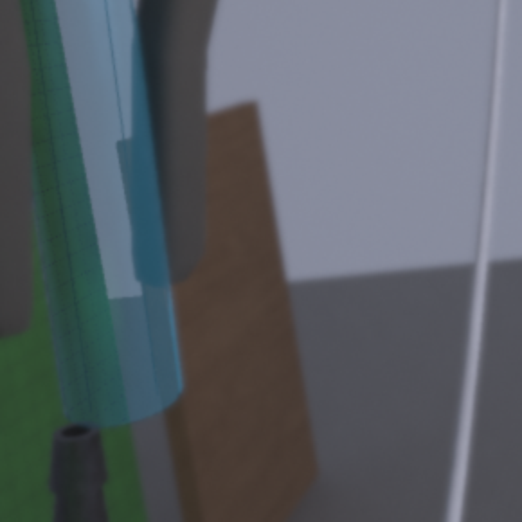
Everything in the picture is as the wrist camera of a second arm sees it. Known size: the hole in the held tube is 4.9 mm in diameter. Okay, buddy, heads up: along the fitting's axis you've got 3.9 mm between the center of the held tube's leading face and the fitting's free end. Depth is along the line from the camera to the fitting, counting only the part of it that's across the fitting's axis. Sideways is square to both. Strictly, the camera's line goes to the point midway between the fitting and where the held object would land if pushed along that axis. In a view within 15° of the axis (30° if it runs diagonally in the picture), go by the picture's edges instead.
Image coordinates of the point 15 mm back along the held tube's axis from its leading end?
(98, 211)
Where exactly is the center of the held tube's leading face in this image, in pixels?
(124, 400)
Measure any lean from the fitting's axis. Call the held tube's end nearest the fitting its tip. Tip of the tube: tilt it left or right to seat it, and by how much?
Left by 4.8°
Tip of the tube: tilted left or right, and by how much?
Right by 4.8°
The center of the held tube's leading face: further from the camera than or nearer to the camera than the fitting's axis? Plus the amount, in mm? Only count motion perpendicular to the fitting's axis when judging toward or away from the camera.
Nearer, 4.9 mm
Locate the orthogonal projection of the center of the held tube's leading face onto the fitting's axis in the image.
(73, 383)
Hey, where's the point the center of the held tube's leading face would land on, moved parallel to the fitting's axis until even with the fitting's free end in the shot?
(126, 450)
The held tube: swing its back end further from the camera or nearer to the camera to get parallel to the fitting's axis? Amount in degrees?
Further, 3.2 degrees
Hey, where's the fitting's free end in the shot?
(76, 431)
